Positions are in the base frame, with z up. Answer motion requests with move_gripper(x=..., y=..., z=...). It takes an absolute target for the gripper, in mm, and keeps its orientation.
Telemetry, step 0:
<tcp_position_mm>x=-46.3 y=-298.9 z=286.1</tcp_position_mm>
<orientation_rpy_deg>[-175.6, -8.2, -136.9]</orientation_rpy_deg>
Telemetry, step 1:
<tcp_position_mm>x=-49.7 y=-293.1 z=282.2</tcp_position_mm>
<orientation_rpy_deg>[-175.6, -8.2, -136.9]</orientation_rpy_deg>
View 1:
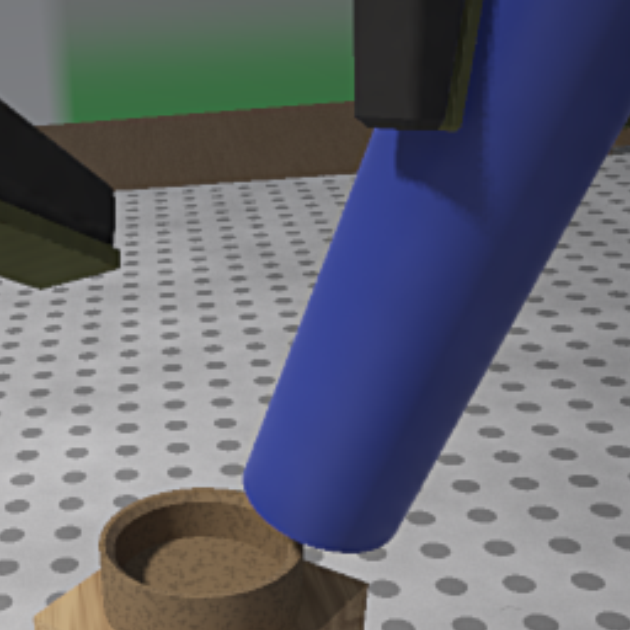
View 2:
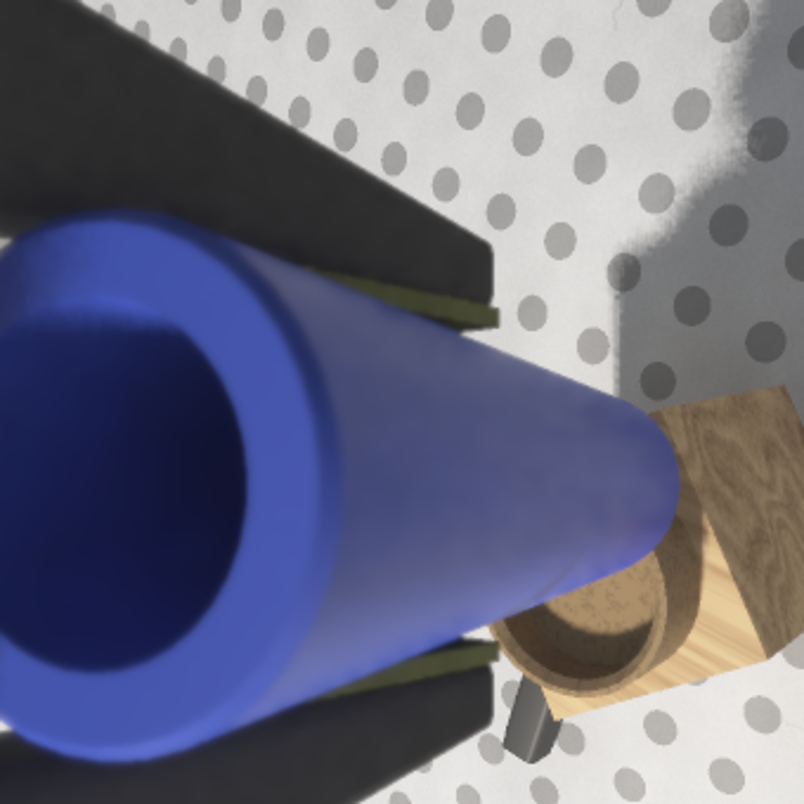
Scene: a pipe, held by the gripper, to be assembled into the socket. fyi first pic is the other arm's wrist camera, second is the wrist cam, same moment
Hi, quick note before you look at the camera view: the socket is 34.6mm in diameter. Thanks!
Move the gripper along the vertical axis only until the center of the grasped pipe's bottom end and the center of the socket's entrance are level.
move_gripper(x=-49.7, y=-293.1, z=274.8)
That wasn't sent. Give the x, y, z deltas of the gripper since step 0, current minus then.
x=-3.4 y=5.8 z=-3.9
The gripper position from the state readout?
x=-49.7 y=-293.1 z=282.2
